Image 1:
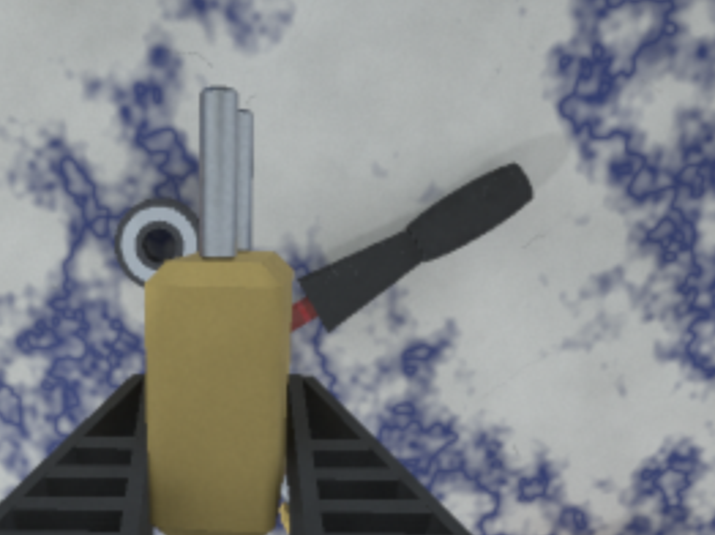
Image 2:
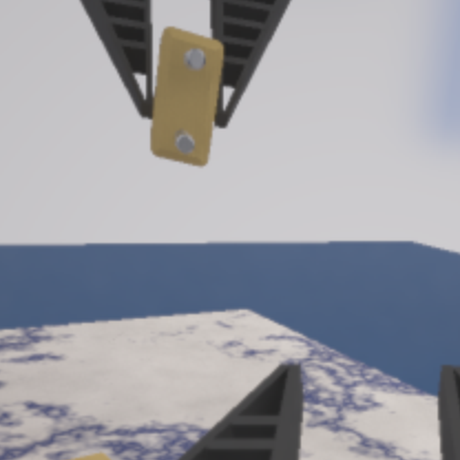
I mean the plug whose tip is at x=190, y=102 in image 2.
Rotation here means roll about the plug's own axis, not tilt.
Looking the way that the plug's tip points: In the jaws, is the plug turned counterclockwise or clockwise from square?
Counterclockwise

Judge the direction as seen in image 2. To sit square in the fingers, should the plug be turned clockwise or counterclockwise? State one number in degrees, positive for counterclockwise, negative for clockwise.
7.0

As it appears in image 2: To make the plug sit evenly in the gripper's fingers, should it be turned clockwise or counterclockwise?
Counterclockwise
